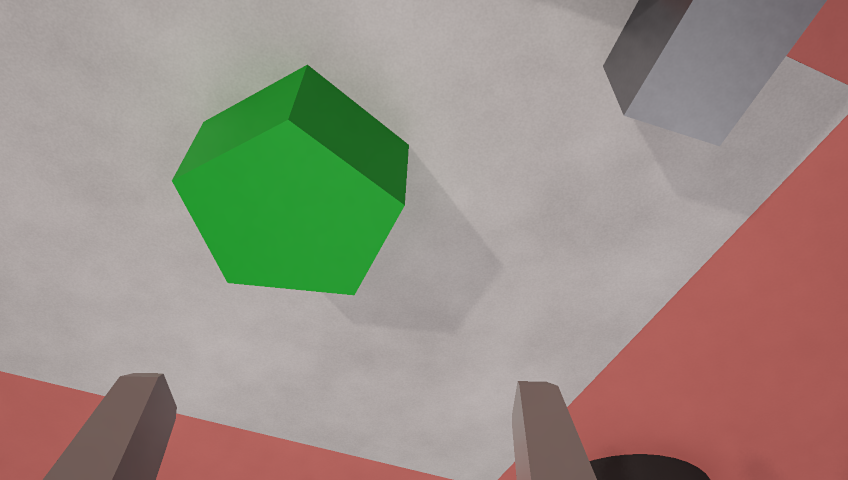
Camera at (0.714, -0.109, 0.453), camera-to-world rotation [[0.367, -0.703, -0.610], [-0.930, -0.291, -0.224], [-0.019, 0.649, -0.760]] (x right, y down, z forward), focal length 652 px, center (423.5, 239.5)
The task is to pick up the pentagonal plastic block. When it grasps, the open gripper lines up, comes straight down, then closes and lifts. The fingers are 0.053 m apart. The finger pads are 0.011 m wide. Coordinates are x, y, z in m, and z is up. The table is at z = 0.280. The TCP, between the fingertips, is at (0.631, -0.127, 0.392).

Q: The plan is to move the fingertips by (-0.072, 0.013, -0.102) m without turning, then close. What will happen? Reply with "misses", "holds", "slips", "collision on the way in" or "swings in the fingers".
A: collision on the way in

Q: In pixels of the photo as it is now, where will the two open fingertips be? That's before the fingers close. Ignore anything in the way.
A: (198, 250) and (356, 253)

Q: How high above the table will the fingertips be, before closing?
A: 0.010 m

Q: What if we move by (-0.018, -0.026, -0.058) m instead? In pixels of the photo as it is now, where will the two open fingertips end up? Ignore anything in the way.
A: (342, 265) and (556, 269)

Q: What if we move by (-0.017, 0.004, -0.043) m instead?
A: (202, 265) and (445, 270)

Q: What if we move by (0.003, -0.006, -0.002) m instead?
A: (217, 380) and (557, 388)

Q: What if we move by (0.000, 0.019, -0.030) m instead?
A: (114, 228) and (404, 233)

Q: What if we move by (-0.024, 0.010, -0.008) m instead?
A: (113, 416) and (403, 423)
